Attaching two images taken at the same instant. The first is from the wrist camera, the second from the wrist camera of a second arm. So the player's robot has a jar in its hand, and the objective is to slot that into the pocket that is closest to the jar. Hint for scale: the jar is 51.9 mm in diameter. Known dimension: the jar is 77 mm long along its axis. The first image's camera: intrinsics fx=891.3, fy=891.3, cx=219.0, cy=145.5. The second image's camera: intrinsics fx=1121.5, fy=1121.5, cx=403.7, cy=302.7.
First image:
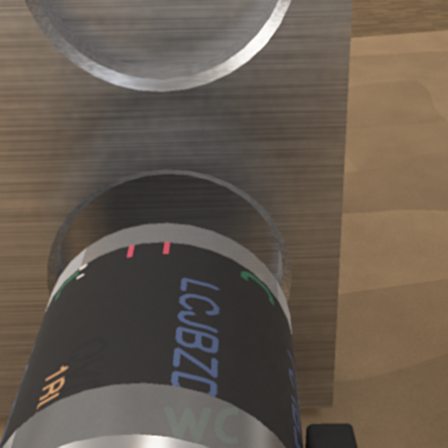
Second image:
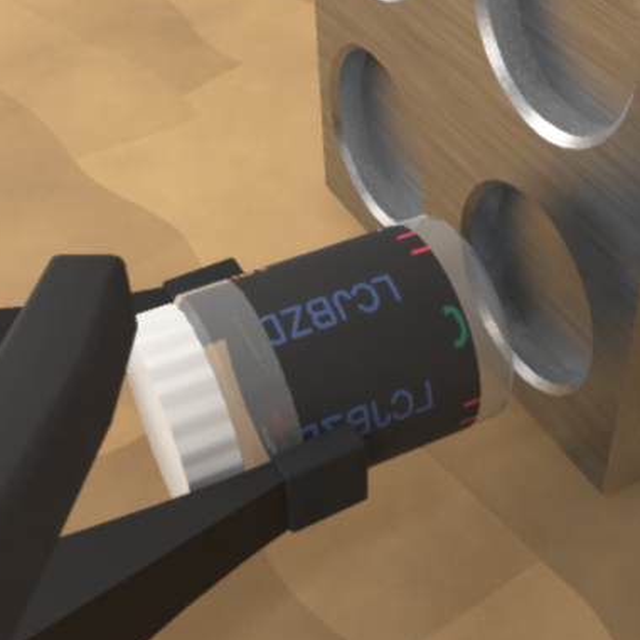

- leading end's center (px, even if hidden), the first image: (169,325)
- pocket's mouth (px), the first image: (169,280)
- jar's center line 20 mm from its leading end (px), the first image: (162,385)
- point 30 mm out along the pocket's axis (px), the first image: (167,359)
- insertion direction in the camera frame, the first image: [-0.03, -0.39, 0.92]
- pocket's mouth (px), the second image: (521,289)
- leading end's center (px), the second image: (461,314)
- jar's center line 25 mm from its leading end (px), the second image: (368,348)
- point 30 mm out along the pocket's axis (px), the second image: (418,331)
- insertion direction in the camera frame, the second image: [0.86, -0.34, 0.37]
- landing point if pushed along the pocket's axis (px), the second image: (522,289)
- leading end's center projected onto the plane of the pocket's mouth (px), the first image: (171,280)
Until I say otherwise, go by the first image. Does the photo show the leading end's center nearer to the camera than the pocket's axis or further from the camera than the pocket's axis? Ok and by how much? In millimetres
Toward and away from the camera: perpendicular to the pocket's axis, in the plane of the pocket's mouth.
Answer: 0 mm
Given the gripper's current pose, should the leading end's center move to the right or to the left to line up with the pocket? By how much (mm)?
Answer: 0 mm
